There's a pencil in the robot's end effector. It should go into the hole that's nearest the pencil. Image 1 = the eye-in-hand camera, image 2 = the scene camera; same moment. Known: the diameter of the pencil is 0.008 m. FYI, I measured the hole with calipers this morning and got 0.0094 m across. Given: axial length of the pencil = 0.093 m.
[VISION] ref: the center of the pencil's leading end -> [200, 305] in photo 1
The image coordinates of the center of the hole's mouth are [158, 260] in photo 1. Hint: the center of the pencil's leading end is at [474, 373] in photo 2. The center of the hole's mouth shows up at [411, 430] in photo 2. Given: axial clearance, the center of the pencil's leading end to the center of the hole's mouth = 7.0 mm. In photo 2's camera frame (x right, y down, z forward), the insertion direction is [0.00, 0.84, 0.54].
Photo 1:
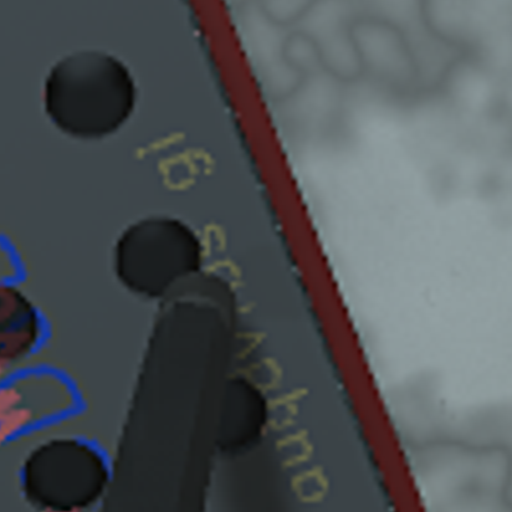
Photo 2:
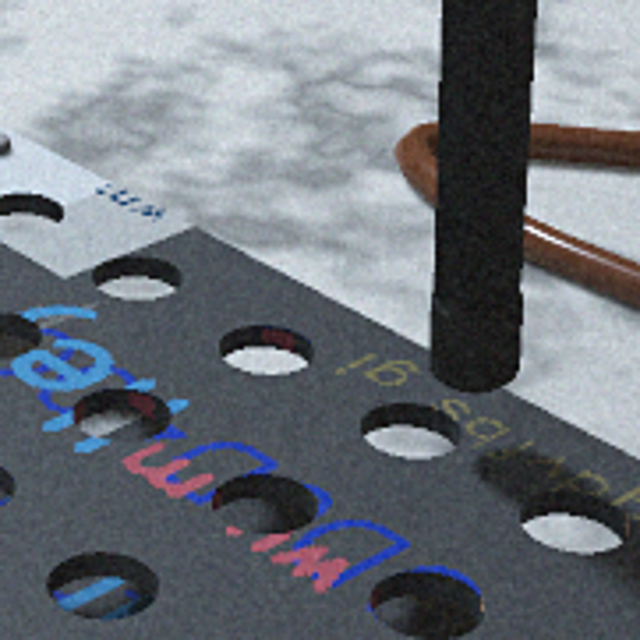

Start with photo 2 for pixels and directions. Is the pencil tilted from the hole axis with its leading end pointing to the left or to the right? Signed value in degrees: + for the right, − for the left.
4
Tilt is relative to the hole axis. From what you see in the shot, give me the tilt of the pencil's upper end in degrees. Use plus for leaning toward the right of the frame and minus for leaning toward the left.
-4°
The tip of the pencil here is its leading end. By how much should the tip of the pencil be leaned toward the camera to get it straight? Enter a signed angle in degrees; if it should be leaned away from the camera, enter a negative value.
6°
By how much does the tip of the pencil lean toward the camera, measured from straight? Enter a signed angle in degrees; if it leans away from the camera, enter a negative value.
-6°
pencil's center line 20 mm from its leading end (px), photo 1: [183, 376]
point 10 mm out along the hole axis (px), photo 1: [160, 286]
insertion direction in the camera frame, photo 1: [-0.11, -0.28, 0.95]
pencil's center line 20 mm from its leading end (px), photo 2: [482, 183]
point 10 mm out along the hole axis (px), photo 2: [421, 336]
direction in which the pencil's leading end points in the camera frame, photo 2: [0.09, 0.79, 0.60]
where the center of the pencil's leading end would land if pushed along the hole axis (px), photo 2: [465, 439]
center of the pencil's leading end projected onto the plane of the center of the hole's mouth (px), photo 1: [197, 286]
